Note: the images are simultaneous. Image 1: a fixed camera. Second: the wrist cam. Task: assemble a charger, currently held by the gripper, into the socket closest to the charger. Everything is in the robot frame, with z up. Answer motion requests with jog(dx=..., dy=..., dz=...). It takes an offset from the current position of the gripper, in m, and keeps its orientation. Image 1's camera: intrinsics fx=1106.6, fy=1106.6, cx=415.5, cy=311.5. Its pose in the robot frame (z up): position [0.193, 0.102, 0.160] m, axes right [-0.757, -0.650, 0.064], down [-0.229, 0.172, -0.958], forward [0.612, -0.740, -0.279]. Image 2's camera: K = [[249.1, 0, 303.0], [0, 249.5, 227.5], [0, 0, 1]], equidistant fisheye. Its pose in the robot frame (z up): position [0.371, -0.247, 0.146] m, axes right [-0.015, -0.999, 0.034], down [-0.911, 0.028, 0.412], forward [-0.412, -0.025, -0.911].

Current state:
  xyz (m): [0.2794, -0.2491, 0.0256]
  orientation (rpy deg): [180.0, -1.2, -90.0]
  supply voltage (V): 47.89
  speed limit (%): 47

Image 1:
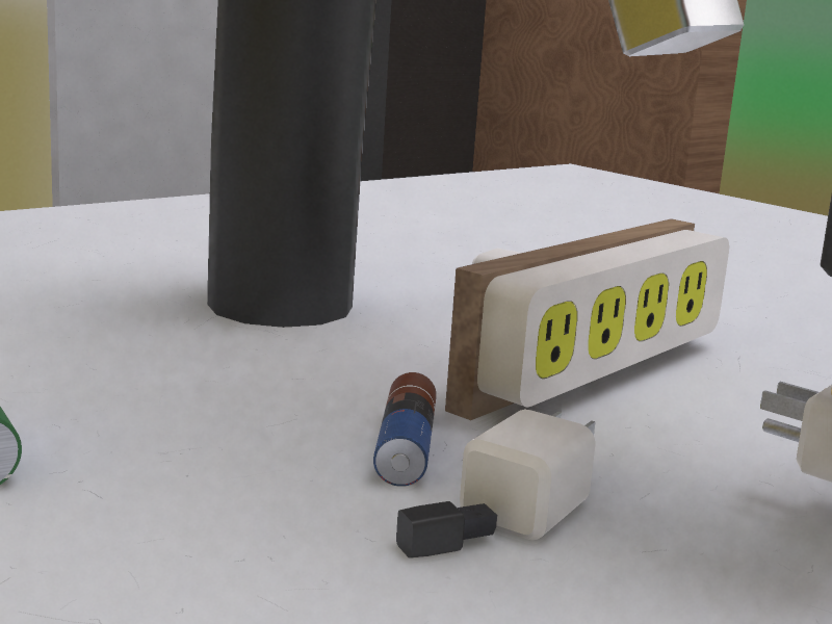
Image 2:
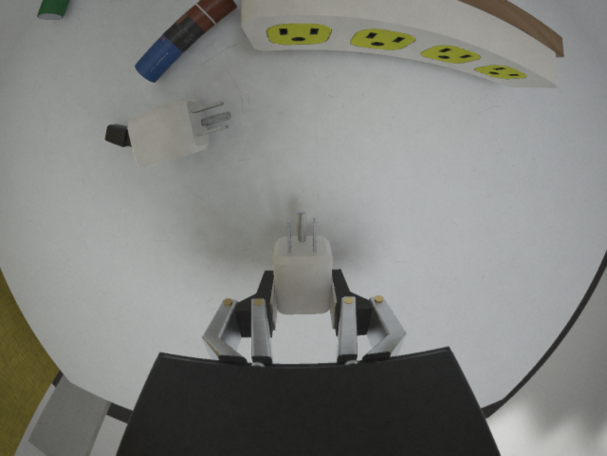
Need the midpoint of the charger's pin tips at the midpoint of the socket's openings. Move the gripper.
jog(dx=0.0861, dy=0.0000, dz=0.0025)

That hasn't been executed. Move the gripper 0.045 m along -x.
jog(dx=-0.0450, dy=0.0000, dz=0.0000)
